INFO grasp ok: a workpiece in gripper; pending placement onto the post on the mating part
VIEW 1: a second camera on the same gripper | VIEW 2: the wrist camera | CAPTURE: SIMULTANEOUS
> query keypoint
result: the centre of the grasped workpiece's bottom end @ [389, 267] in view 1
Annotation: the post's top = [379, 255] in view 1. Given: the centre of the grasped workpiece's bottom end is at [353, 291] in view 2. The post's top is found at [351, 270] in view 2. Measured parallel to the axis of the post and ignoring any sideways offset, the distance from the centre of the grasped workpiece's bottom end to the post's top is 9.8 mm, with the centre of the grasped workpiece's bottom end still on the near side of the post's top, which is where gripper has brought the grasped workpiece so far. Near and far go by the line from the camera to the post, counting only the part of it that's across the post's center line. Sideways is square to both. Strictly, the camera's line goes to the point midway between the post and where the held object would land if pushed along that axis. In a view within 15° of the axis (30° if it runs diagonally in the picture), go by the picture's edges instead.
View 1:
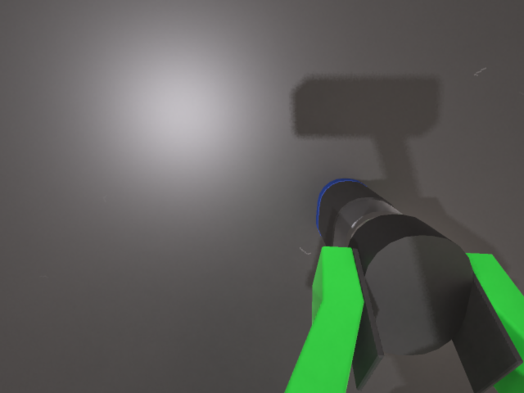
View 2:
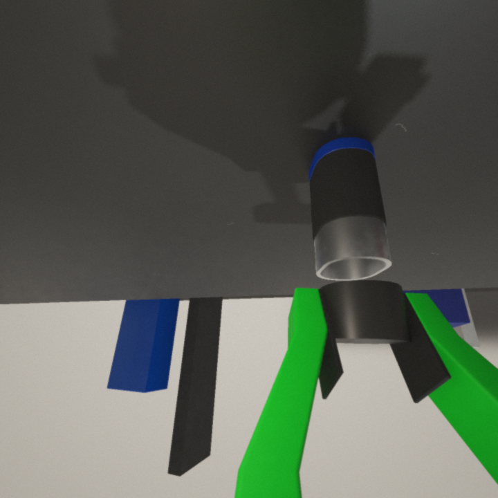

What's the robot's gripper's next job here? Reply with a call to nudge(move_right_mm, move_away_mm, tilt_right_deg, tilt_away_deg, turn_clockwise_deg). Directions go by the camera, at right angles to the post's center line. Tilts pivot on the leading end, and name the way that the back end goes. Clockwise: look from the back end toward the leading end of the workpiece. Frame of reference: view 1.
nudge(0.0, 0.0, 0, 0, 0)
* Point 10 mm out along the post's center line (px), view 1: [389, 267]
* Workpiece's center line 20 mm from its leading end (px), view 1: [414, 297]
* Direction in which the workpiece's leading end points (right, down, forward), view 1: [0.00, -0.24, 0.97]
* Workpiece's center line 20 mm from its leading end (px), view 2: [359, 340]
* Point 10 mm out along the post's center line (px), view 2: [353, 292]
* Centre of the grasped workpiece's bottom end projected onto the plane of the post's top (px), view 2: [351, 270]
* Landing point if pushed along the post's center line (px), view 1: [379, 255]
